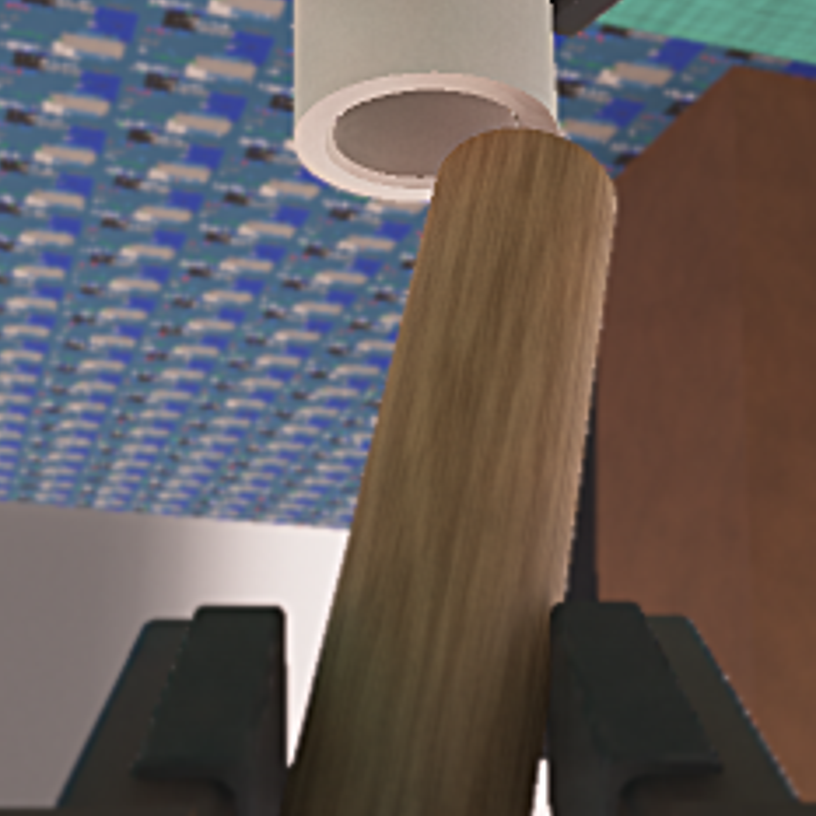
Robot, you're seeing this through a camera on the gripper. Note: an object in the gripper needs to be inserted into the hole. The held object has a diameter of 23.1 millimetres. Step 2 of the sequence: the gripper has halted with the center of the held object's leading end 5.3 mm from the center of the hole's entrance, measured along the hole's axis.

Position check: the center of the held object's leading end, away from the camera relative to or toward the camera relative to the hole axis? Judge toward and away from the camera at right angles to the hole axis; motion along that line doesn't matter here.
away
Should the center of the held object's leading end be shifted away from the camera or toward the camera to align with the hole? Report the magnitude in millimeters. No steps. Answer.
toward, 4.8 mm
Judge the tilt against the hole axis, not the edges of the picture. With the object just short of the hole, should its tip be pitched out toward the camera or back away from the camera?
Out toward the camera
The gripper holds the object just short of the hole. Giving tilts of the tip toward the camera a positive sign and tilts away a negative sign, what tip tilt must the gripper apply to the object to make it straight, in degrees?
+21.3°
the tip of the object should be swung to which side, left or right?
left
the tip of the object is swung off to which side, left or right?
right
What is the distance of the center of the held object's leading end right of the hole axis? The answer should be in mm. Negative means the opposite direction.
12.4
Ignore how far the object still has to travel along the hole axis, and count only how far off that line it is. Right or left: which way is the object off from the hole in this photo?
It's off to the right.
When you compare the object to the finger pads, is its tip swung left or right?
right
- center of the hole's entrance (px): (425,142)
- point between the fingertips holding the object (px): (418,708)
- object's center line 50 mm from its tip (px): (465,507)
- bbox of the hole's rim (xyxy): [333, 94, 519, 184]
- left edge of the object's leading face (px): (446,186)
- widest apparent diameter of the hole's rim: 186 px
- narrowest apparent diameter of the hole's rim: 90 px
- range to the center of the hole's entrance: 19.8 cm
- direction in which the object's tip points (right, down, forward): [0.18, -0.75, 0.63]
